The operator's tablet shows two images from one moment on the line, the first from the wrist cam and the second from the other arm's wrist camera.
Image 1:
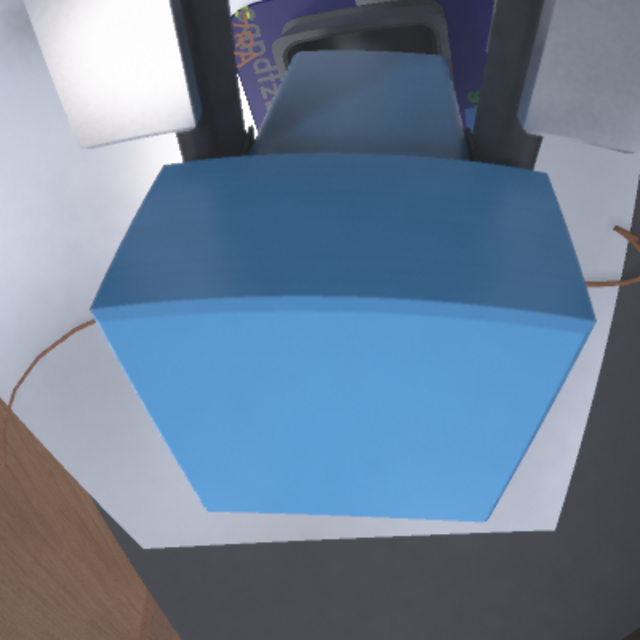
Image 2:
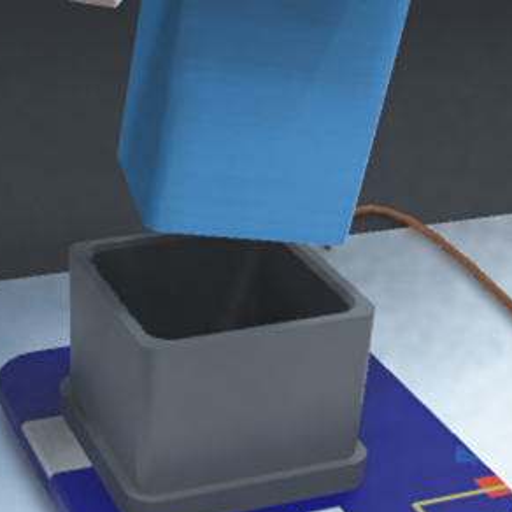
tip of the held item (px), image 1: (368,113)
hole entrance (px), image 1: (370,95)
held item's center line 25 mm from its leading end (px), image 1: (364,158)
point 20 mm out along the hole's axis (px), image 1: (368,114)
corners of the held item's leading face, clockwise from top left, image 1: (291,51), (449,56), (434,173), (299,169)
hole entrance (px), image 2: (216,276)
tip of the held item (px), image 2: (227,196)
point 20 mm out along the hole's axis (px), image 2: (223,170)
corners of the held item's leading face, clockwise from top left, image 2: (115,150), (297,167), (349,246), (145,230)
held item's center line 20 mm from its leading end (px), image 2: (250,82)
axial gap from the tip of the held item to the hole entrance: 15.3 mm
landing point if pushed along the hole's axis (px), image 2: (221,277)
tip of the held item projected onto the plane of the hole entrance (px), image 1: (370,98)

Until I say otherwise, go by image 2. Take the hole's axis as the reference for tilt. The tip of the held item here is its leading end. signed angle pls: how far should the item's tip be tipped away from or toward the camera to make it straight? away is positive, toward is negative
+1.6°

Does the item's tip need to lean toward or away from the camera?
It needs to lean away from the camera.

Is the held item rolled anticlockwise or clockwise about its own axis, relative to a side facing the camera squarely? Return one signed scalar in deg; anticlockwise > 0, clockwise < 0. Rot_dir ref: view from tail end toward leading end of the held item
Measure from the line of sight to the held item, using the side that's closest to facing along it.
16.3

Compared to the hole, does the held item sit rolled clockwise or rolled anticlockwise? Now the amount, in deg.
11.4° clockwise

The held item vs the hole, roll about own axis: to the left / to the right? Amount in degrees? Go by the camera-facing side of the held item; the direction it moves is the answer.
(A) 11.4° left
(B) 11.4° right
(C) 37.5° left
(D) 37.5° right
A

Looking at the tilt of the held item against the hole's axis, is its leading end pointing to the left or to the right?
left

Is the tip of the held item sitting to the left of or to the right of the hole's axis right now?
right

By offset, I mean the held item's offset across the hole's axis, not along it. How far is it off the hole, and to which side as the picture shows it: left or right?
1.0 mm to the right
